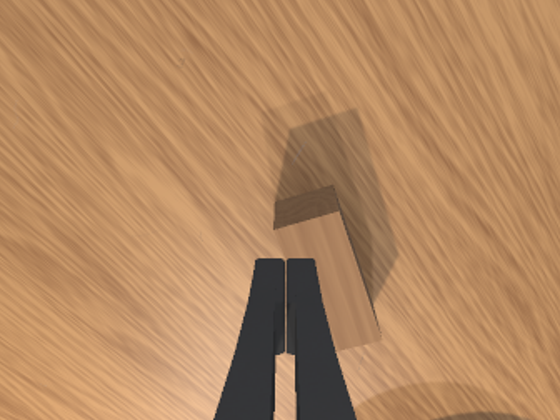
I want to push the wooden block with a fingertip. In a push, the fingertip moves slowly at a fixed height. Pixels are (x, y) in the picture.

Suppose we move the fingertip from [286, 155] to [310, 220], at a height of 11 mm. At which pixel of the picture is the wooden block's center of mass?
[329, 272]

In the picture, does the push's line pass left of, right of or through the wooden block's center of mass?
Through it

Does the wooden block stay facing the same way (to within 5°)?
Yes.
